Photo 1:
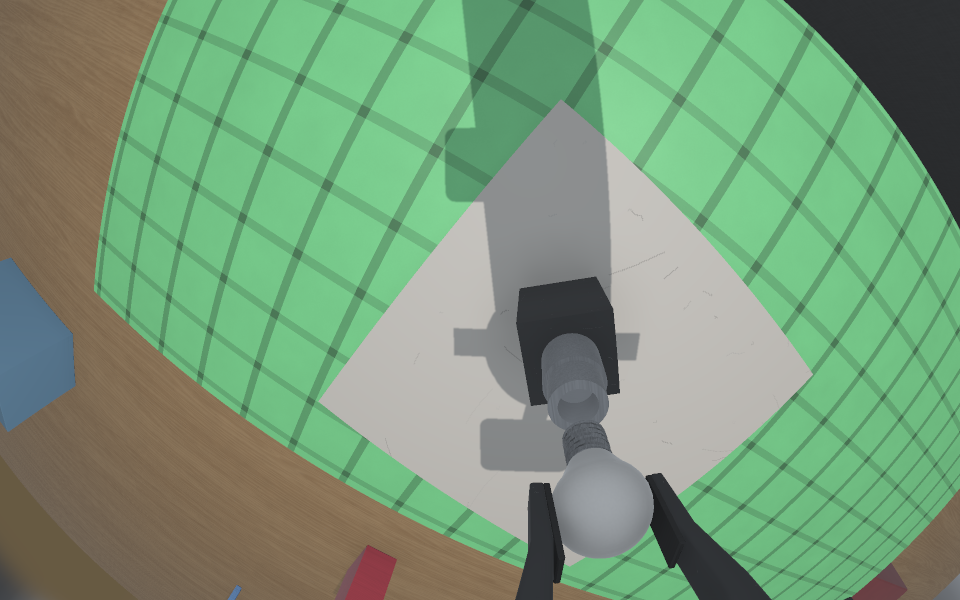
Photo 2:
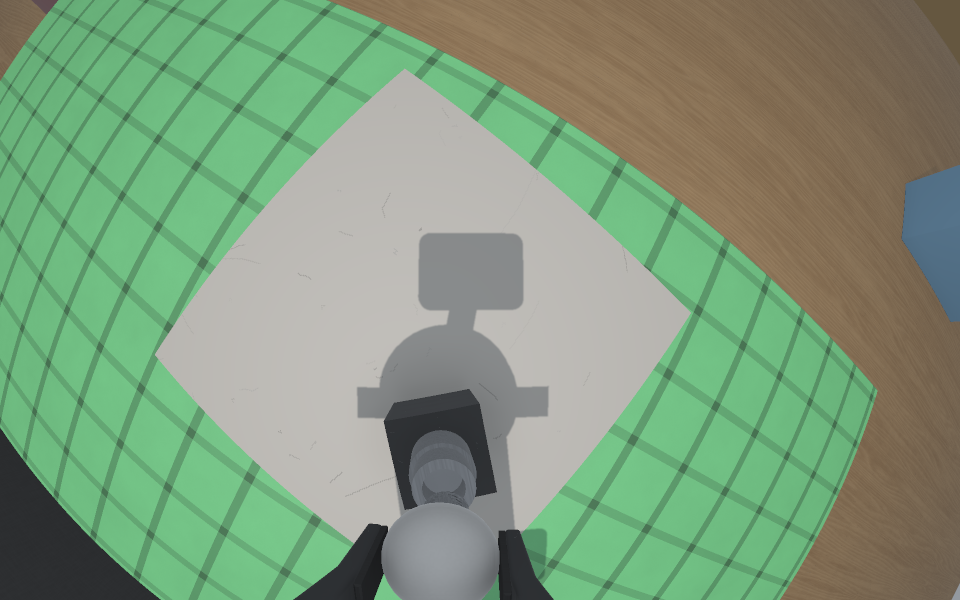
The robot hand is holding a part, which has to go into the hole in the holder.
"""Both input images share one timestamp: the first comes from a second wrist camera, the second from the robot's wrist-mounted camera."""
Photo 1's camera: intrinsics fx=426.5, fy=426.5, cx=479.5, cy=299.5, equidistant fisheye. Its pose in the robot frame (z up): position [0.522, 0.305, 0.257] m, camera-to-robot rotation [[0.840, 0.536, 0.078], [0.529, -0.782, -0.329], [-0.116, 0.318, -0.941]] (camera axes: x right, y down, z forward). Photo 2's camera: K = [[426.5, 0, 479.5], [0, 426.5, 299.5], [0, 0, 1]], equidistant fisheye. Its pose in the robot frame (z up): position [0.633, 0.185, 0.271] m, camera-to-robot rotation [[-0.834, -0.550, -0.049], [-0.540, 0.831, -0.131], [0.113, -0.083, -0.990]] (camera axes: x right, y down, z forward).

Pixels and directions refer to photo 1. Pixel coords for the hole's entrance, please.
(578, 406)
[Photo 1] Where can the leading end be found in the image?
(583, 436)
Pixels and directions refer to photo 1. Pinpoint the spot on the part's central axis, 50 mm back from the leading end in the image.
(609, 540)
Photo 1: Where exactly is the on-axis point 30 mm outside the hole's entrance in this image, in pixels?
(585, 450)
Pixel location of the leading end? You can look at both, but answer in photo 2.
(446, 511)
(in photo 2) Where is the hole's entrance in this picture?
(444, 489)
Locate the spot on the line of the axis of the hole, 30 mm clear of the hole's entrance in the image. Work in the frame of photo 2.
(446, 518)
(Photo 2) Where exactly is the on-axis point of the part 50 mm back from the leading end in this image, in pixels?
(438, 581)
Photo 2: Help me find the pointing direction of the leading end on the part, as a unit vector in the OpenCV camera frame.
[-0.03, 0.12, 0.99]
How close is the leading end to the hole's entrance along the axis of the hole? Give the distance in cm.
2.19 cm
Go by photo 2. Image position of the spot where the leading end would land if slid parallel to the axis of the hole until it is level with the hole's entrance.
(444, 490)
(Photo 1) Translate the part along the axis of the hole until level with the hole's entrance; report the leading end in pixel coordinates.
(578, 405)
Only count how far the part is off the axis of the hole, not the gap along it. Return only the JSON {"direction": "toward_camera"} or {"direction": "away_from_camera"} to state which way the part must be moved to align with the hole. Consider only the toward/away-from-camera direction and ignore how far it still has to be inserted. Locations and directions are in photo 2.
{"direction": "toward_camera"}
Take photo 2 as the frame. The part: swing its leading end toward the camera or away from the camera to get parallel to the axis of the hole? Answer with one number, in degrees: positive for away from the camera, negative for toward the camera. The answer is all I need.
-2.3
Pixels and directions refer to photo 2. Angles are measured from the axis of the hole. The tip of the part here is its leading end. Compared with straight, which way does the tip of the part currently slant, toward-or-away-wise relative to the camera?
Away from the camera
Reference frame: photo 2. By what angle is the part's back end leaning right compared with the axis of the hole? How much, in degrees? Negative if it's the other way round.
-4.3
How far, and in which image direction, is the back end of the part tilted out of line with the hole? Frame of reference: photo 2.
4.3° to the left
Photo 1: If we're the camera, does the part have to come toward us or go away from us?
away from us
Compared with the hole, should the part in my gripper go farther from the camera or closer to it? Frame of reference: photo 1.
It should go farther from the camera.
